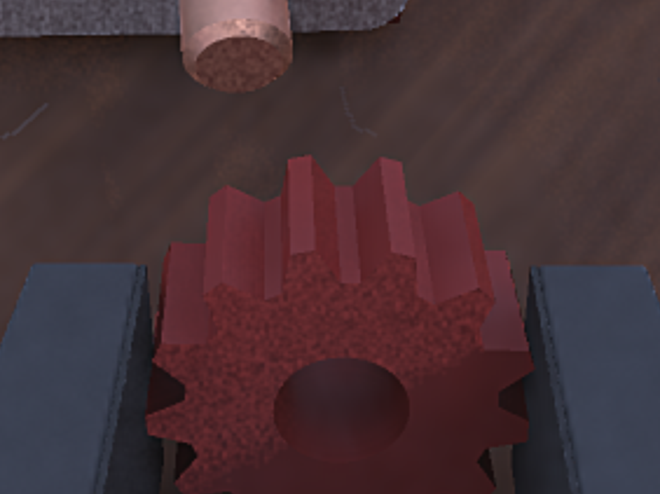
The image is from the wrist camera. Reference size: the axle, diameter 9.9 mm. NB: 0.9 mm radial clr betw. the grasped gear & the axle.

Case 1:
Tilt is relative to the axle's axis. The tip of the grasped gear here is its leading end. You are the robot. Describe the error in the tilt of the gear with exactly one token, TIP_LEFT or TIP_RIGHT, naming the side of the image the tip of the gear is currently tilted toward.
TIP_RIGHT

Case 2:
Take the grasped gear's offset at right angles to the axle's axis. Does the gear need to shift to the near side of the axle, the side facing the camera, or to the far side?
near

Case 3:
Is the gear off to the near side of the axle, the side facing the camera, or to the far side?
far

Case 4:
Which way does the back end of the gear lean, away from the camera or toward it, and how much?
Toward the camera, 24 degrees.

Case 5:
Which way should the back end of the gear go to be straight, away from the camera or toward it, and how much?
Away from the camera, 24 degrees.

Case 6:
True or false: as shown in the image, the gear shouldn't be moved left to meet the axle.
False
